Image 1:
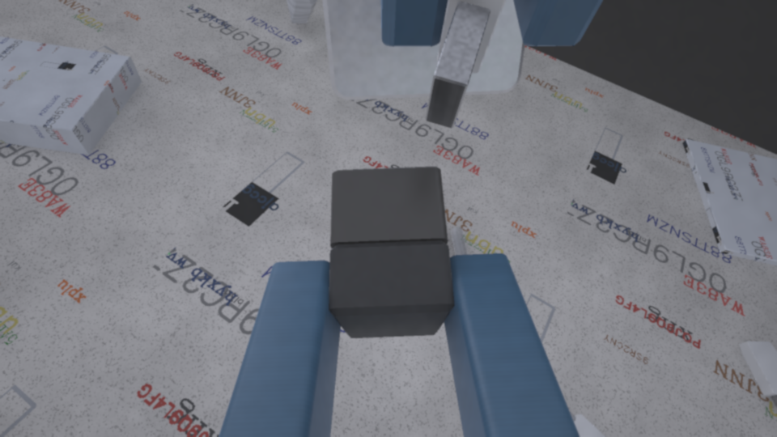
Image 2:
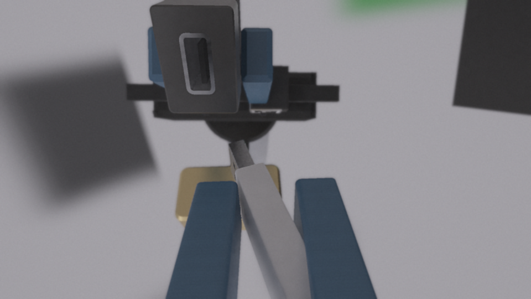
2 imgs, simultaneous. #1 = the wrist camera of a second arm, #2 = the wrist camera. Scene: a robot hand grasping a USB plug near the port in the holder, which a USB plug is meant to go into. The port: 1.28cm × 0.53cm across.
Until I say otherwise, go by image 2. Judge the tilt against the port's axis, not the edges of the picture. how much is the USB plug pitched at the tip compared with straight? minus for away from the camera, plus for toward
+4°

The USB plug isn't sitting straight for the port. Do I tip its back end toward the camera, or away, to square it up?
Toward

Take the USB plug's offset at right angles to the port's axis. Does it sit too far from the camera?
Yes.

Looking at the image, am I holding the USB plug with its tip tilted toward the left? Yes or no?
Yes

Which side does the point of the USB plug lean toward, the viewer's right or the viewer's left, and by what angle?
The viewer's left, 22°

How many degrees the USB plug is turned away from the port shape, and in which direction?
2° counterclockwise

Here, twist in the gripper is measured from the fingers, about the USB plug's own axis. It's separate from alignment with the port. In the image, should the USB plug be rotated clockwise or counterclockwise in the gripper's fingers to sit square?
counterclockwise

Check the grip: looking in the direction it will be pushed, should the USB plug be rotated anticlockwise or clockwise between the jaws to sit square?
It should be rotated anticlockwise between the jaws.

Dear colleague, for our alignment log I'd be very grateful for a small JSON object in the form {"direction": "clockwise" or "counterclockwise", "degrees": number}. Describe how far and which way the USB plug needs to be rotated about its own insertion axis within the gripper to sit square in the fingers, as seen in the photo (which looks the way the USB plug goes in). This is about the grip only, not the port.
{"direction": "counterclockwise", "degrees": 2}

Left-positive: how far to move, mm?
15.6 mm

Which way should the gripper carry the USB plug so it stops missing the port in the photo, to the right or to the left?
It should carry it to the left.

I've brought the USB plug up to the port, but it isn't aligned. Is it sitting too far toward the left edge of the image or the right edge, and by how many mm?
The right edge, 15.6 mm
